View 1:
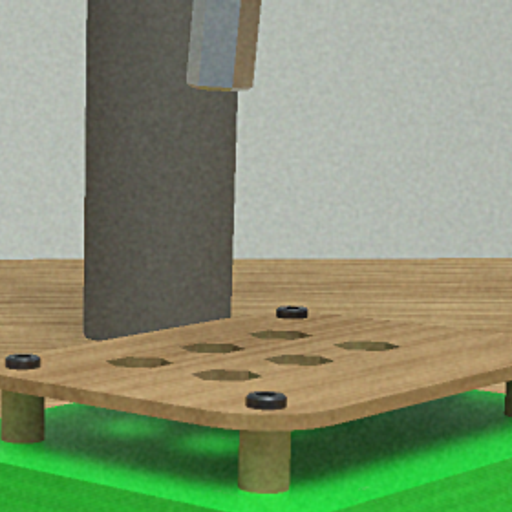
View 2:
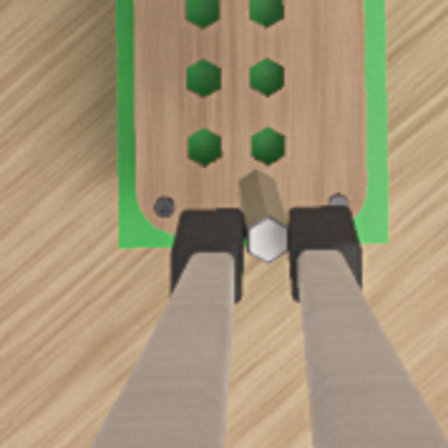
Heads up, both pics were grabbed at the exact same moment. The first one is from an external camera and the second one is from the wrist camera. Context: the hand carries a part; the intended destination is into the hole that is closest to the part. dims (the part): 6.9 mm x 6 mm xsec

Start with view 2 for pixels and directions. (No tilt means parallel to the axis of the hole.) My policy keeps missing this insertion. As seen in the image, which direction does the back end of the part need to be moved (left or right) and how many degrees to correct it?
Left, 5.1 degrees
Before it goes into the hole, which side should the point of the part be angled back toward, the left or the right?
It should be angled back toward the right.
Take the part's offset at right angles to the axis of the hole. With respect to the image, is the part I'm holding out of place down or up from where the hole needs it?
down
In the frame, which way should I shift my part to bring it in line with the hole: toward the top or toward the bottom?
top
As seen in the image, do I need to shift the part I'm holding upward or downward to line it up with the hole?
upward
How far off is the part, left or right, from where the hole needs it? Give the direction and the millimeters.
1.2 mm left
